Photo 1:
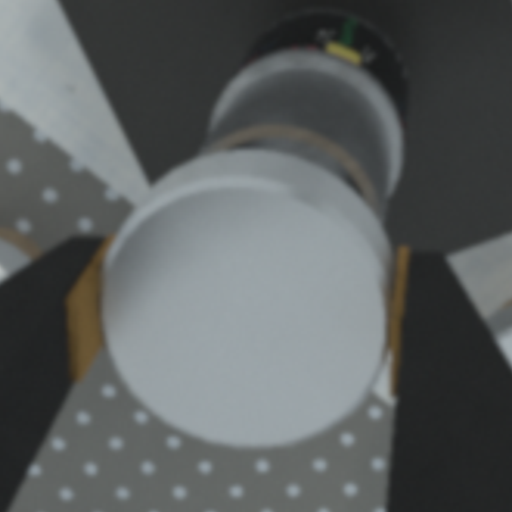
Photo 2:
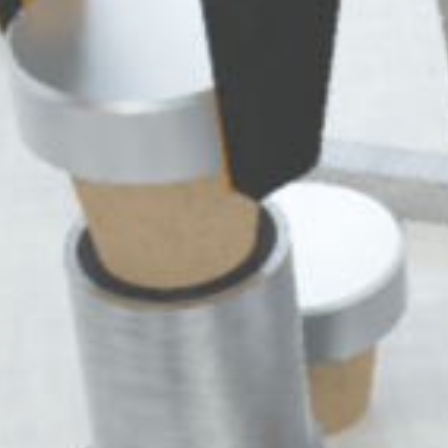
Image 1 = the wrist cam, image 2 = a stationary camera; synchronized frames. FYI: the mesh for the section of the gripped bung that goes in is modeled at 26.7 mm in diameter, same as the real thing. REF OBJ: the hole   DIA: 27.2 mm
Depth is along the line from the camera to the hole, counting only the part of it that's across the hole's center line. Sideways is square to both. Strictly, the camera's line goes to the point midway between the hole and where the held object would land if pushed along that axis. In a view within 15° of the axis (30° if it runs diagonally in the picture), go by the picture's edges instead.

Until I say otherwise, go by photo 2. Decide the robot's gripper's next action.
It's lined up and straight, so guide it straight in.
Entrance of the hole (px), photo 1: (278, 225)
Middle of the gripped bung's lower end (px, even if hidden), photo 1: (277, 224)
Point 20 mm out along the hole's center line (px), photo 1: (260, 278)
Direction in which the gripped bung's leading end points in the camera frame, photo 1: [0.02, -0.39, 0.92]
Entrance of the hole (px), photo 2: (177, 241)
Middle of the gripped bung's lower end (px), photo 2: (176, 241)
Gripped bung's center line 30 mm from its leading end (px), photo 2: (152, 51)
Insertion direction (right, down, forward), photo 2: [0.04, 0.81, 0.59]
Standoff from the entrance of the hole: 0.2 mm
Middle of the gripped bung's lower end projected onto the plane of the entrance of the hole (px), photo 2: (177, 242)
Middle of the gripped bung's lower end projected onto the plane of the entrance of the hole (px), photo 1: (277, 224)

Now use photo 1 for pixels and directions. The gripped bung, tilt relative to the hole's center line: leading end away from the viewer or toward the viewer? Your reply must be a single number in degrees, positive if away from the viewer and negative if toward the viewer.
0
